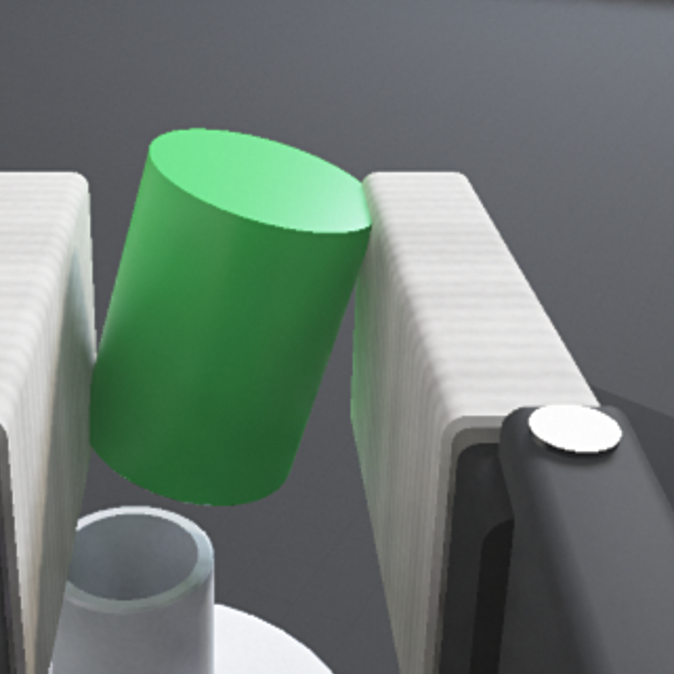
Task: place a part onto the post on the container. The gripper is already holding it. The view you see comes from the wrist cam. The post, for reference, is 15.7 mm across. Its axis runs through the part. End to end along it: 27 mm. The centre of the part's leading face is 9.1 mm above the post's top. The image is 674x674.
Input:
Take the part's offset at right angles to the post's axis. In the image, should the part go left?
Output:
Yes
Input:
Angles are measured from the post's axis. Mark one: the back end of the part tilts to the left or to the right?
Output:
right
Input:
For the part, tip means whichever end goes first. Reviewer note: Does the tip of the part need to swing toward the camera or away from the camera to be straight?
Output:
The tip needs to swing 2.9° toward the camera.
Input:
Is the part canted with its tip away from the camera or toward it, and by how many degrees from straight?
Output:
Tip away from the camera, 2.9°
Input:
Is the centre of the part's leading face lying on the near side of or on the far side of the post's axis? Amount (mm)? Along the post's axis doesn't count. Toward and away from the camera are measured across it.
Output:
Far side, 5.1 mm
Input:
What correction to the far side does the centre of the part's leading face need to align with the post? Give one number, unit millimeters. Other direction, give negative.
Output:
-5.1
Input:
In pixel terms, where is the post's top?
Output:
(129, 554)
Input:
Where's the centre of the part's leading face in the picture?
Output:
(186, 438)
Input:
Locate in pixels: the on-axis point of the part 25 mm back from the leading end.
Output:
(257, 201)
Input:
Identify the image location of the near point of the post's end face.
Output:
(128, 610)
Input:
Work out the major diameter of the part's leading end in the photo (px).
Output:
215 px
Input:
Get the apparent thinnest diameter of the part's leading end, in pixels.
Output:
119 px
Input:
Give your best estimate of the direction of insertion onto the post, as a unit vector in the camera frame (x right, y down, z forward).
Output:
[0.00, 0.93, 0.37]
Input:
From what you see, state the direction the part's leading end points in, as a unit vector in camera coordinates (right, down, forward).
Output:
[-0.26, 0.89, 0.39]
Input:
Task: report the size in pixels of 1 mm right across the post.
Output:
10.8
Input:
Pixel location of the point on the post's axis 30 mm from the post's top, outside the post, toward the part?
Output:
(118, 257)
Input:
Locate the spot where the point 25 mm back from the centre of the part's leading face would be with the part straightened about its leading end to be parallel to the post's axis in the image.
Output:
(183, 189)
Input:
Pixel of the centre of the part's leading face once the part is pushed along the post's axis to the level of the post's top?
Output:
(188, 519)
